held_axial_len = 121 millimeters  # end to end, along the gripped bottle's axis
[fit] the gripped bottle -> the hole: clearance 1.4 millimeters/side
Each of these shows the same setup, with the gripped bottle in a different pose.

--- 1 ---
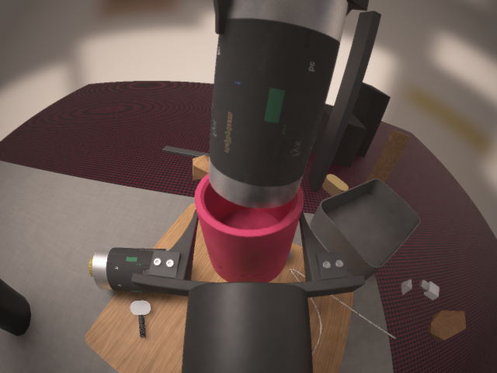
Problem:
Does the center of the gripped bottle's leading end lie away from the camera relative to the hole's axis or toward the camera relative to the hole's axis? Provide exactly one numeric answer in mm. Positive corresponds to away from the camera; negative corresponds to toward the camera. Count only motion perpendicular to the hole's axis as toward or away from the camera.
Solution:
2.0
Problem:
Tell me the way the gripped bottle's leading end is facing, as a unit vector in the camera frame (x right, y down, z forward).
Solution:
[-0.13, 0.79, 0.60]
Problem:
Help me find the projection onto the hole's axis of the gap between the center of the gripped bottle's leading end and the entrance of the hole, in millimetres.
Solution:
8.0 mm

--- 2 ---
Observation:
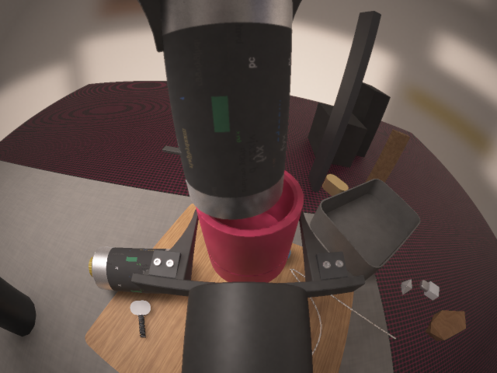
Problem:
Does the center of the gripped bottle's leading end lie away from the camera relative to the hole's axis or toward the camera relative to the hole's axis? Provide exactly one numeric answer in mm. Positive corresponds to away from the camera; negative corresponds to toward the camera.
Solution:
-4.2
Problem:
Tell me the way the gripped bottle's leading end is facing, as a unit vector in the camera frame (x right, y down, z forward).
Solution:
[0.02, 0.79, 0.61]
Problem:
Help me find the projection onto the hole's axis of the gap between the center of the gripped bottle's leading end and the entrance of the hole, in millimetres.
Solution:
6.6 mm

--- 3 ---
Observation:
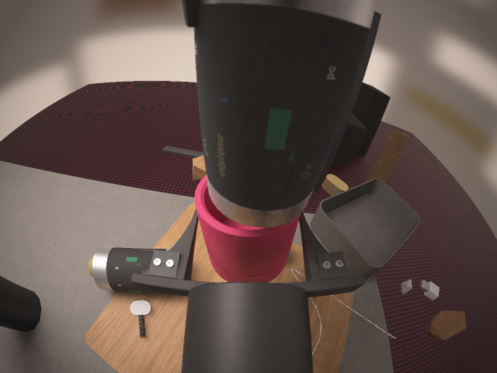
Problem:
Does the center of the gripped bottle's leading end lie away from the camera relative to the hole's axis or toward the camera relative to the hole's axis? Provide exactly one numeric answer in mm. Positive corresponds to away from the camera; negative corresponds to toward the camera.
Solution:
-11.4
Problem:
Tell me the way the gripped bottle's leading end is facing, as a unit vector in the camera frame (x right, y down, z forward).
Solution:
[-0.06, 0.65, 0.76]
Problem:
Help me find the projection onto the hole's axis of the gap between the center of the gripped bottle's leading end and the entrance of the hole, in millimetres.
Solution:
15.2 mm

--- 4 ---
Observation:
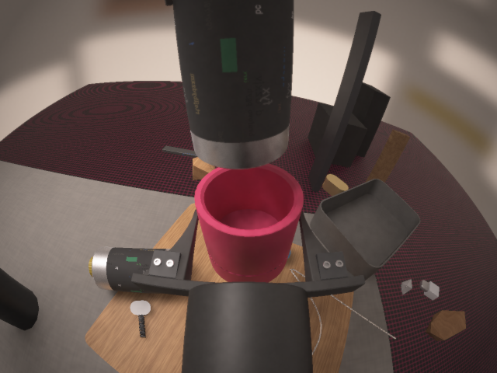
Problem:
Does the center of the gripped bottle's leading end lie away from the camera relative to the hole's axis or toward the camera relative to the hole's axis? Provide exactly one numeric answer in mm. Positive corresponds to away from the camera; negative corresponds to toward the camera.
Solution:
11.2
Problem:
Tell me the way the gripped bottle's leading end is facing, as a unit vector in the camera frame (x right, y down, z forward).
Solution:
[0.03, 0.75, 0.66]
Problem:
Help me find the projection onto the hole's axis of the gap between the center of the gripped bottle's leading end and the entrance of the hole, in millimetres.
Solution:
28.2 mm

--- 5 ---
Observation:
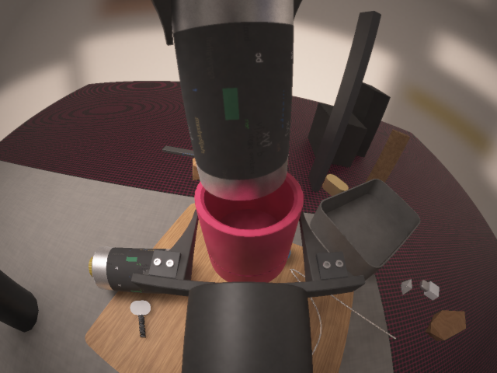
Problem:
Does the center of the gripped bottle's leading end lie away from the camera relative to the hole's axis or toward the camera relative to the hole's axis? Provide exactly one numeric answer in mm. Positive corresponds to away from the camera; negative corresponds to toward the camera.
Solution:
8.7
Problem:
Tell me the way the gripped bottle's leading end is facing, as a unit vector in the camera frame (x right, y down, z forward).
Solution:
[0.04, 0.75, 0.66]
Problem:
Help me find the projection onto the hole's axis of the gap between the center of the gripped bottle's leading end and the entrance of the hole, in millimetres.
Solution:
8.7 mm

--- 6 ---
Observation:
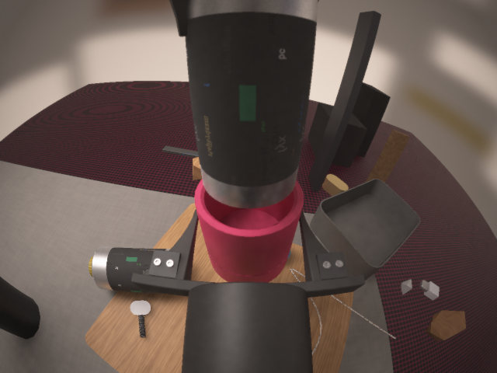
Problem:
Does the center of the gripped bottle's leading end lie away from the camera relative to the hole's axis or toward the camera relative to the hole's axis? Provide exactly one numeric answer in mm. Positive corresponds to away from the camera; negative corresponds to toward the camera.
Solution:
0.0
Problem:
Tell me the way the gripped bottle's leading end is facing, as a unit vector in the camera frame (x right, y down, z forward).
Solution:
[0.00, 0.76, 0.65]
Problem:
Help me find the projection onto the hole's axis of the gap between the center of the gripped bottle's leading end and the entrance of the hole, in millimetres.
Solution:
11.6 mm

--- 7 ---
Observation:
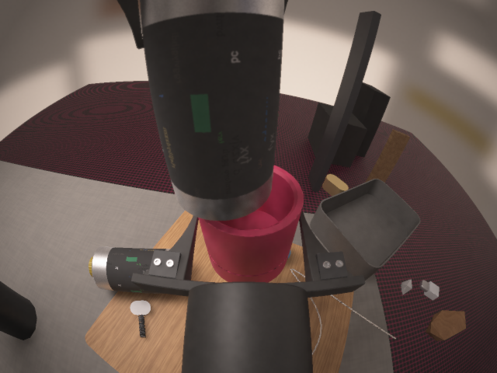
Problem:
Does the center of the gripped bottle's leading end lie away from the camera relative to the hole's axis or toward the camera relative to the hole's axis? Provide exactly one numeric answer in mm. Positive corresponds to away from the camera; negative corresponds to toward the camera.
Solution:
-6.4
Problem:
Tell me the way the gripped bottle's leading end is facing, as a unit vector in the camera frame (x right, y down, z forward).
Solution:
[0.00, 0.76, 0.65]
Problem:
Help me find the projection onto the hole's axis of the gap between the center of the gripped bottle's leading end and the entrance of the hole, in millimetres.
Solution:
10.8 mm

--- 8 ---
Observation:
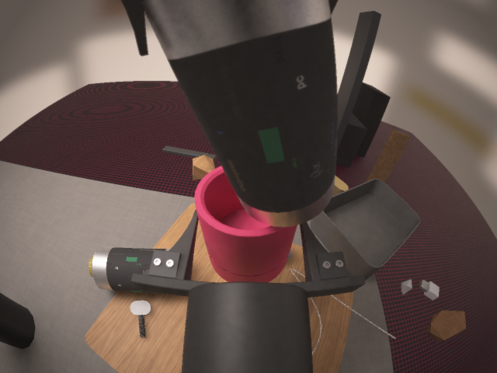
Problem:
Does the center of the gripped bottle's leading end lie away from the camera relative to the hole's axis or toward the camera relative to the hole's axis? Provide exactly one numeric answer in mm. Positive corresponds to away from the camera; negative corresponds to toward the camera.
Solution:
-4.8
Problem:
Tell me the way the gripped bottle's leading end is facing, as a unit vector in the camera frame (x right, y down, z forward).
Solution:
[0.27, 0.61, 0.75]
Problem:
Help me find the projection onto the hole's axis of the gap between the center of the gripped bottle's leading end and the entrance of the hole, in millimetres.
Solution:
11.4 mm
